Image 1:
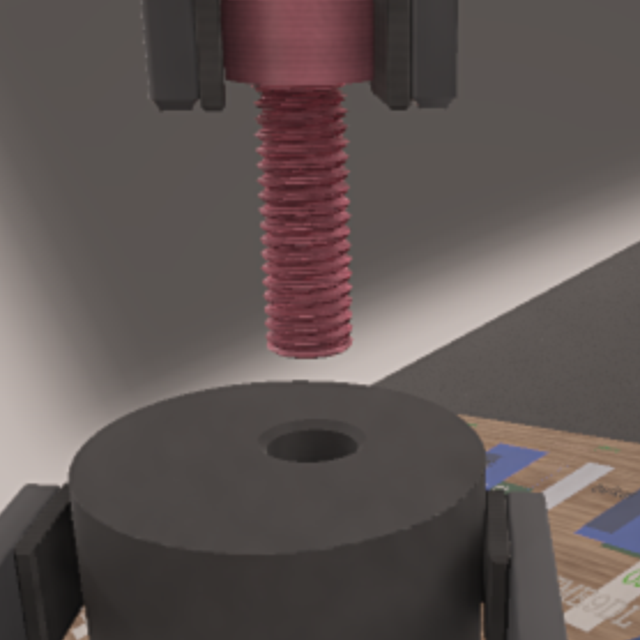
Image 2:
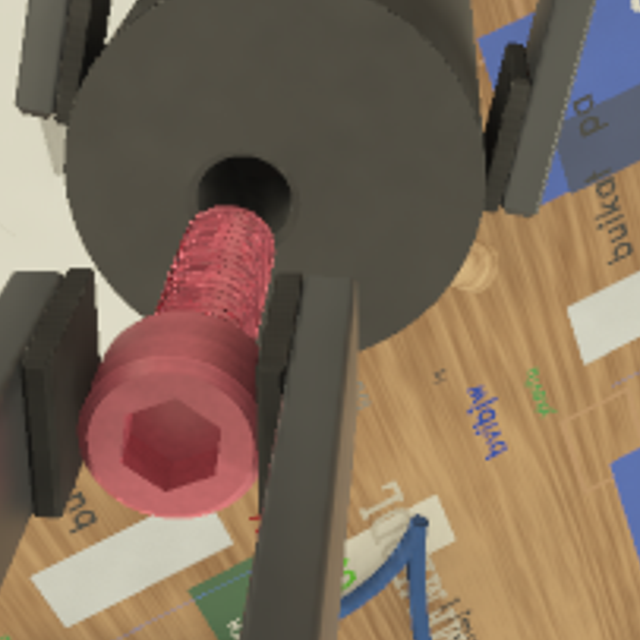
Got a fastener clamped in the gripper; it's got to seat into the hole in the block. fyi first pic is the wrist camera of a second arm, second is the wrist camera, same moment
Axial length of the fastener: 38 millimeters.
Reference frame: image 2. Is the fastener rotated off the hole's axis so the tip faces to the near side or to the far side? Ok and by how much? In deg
0°
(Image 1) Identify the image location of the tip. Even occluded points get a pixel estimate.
[310, 345]
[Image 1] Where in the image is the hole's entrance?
[312, 439]
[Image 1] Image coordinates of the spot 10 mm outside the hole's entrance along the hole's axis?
[309, 359]
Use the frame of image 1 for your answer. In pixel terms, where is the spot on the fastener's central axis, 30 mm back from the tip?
[299, 72]
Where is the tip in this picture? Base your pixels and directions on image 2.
[229, 246]
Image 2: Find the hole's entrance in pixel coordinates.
[243, 203]
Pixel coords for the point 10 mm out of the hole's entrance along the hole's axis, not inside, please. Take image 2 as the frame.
[232, 240]
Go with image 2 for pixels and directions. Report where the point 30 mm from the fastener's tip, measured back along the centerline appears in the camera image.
[185, 393]
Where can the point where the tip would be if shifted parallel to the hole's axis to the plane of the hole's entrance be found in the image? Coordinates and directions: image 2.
[242, 202]
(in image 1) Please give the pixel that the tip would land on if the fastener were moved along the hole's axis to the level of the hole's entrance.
[313, 440]
